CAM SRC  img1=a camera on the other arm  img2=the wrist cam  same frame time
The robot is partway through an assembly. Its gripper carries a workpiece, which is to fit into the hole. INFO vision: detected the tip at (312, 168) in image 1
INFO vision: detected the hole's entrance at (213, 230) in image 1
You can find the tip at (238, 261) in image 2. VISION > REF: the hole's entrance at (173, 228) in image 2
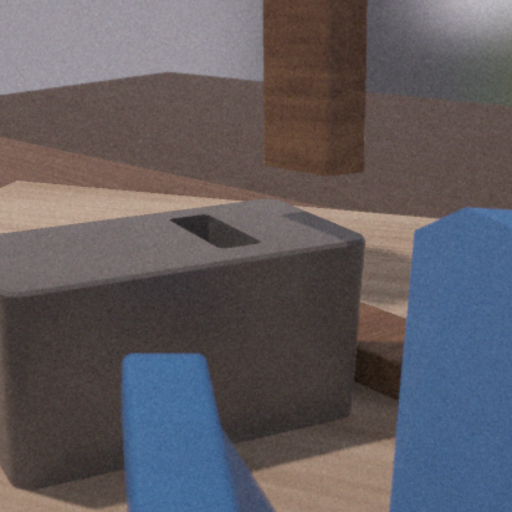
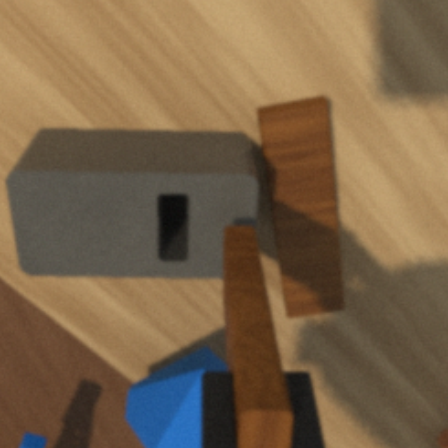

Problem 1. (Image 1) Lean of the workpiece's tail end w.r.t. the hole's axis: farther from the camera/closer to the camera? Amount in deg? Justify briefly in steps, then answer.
If it were straight, the workpiece would be seen about 77° from end-on
It's seen about 82° from end-on
Its tail end leans 82 - 77 = 5° farther from the camera, so its tip points closer to the camera
=> Farther, 5 deg

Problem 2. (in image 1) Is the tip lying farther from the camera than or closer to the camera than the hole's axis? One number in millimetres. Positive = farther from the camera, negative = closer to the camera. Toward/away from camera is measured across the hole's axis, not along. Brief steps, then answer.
Image 1: tip at (312, 168), hole at (213, 230)
Image 2: tip at (238, 261), hole at (173, 228)
Let g be the gap along the axis, d the offset away from image 1's camera, and s the offset to the right in image 1
s ≈ 20.8 mm
In image 1 it looks 13.8 mm out along the axis: 0.96 g + 0.28 d - 0.02 s = 13.8
In image 2 it looks 9.0 mm out along the axis: 0.47 g - 0.78 d + 0.41 s = 9.0
Solving: g = 12.7 mm, d = 7.1 mm
=> 7.1

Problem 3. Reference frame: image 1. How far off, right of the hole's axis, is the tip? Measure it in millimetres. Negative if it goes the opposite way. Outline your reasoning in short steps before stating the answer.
Tip at (312, 168), hole at (213, 230)
Gap along the axis ≈ 12.7 mm
Pushed straight in, it lands at (308, 224)
Its miss has a component of 95.0 px right
Scale that way ≈ 4.57 px/mm
Offset = 95.0 / 4.57 = 20.8 mm
=> 20.8

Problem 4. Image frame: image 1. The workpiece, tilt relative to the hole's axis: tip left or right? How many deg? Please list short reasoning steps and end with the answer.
Tip at (312, 168)
30 mm back along its center line: (312, 24)
If it were straight, that would be at (320, 25)
The difference has a component of 7.7 px left
At about 4.94 px/mm, that's 7.7 / 4.94 = 1.6 mm
Its tail end leans asin(1.6 / 30) = 3° that way, so its tip points right
=> Right, 3 deg
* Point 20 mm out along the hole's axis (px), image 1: (215, 140)
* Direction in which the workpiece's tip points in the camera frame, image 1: [0.06, 0.96, 0.27]
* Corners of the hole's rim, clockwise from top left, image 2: (157, 193), (189, 193), (188, 261), (158, 261)
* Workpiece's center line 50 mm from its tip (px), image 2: (249, 347)
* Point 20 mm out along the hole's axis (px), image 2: (171, 258)
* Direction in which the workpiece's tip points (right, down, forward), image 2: [0.00, -0.46, 0.89]
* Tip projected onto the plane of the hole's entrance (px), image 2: (236, 242)

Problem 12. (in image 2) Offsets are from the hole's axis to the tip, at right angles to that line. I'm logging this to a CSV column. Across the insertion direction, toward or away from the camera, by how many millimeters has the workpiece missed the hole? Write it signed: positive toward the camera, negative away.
-5.8

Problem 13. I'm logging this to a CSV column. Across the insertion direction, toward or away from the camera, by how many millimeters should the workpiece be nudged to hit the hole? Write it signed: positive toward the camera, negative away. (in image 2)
5.8

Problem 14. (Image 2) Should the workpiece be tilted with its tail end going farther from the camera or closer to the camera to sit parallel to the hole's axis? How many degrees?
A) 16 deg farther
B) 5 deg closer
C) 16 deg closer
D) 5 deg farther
D
